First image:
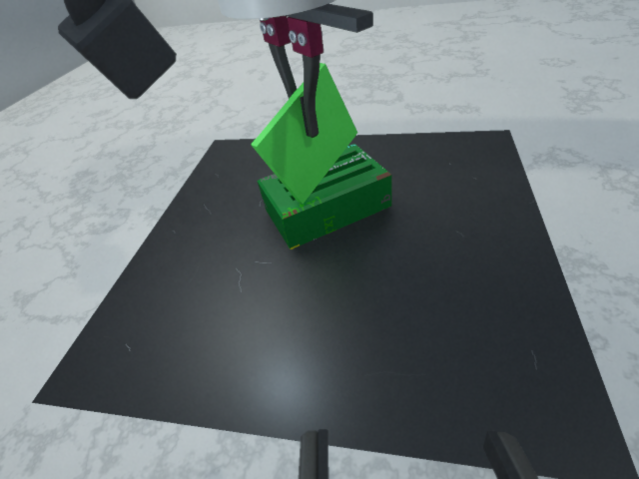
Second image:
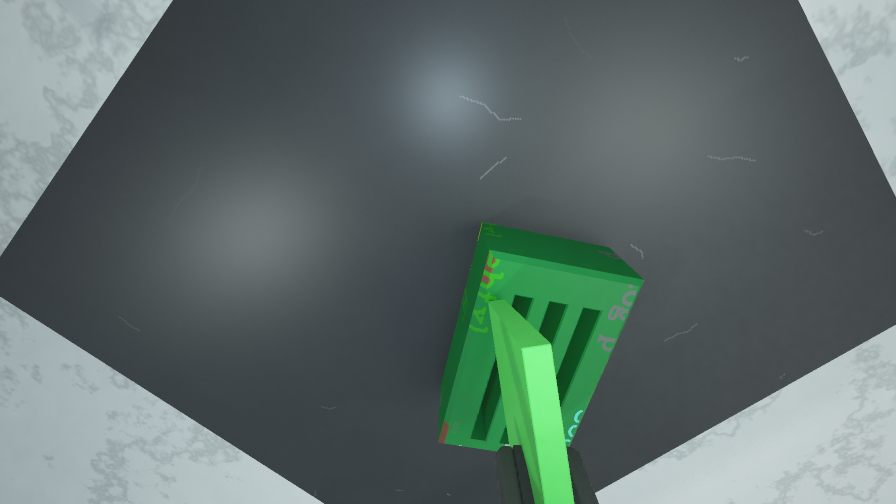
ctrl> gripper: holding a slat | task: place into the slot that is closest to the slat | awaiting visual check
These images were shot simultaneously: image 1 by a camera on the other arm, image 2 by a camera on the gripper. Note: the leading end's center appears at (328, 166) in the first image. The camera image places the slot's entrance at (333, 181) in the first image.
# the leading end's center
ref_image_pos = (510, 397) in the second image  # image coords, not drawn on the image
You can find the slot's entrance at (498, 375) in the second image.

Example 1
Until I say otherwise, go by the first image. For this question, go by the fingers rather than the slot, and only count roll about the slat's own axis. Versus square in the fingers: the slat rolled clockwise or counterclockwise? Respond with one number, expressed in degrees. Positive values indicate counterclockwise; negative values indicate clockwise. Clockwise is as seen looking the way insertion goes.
+9
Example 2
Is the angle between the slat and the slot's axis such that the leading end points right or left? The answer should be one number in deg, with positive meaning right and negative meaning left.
+18
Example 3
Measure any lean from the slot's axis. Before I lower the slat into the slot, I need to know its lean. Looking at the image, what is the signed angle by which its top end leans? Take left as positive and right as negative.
18°
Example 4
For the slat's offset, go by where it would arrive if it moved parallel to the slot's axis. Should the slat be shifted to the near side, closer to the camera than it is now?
Yes
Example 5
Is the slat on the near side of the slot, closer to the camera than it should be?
No
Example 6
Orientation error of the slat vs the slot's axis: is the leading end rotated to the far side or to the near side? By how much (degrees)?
Far side, 13°
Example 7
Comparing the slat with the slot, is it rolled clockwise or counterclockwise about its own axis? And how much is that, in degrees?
Counterclockwise, 20°
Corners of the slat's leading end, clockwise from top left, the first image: (352, 131), (358, 132), (302, 204), (297, 201)
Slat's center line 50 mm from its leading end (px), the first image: (296, 115)
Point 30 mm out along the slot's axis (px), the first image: (329, 145)
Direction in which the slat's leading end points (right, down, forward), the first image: [0.41, 0.48, 0.78]
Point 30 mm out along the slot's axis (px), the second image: (511, 443)
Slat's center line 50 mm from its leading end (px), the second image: (548, 491)
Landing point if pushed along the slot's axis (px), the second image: (505, 372)
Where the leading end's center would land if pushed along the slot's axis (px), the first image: (330, 181)
